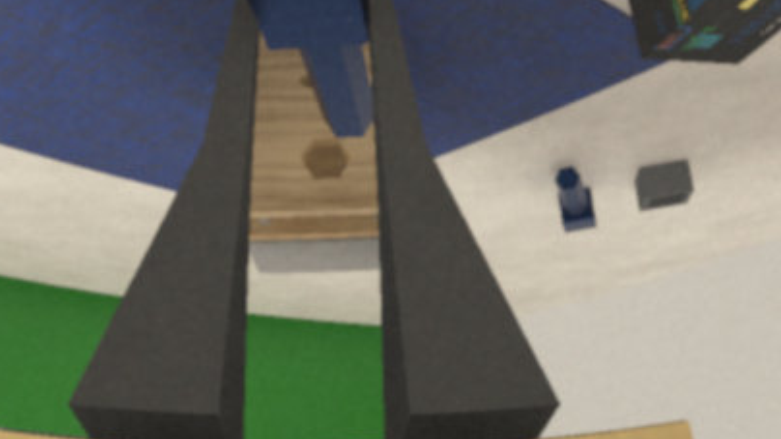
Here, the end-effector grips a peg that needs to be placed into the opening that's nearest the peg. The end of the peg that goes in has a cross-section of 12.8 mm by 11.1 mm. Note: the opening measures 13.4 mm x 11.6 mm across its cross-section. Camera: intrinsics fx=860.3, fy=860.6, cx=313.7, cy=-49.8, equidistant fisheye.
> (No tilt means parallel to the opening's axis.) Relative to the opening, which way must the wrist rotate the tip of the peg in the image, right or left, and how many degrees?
Left, 6 degrees
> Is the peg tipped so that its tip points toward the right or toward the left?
Its tip points toward the right.
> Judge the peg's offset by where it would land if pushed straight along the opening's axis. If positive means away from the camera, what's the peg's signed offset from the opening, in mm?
-3 mm
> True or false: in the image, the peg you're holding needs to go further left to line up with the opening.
True
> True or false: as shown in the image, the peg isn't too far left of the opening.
True
